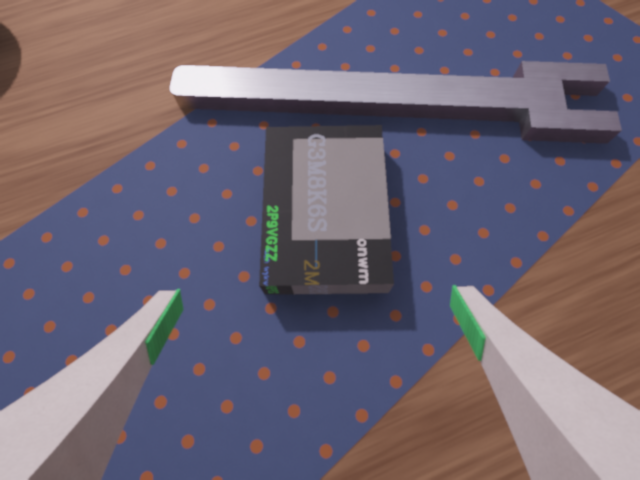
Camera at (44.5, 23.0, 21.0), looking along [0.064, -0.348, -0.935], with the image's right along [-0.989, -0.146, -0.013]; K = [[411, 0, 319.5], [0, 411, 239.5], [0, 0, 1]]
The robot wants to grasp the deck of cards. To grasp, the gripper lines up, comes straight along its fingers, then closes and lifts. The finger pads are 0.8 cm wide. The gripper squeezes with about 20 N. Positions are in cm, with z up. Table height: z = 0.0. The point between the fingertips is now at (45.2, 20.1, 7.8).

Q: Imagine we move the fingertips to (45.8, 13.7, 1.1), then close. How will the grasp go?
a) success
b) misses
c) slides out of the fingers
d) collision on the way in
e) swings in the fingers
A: a
